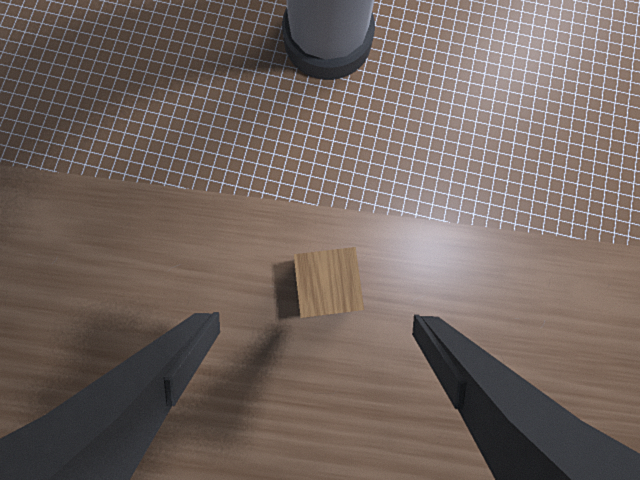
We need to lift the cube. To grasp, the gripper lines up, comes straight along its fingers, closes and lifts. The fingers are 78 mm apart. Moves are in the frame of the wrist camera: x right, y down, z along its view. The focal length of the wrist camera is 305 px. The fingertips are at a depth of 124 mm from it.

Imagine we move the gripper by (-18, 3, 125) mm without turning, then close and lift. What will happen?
A finger hits the cube on the way in.

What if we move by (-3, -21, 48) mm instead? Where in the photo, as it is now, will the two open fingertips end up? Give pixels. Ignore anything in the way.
(242, 262) and (381, 264)

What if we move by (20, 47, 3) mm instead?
(271, 431) and (458, 433)

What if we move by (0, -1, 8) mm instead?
(227, 313) and (408, 316)

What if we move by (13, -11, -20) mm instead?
(240, 305) and (469, 308)
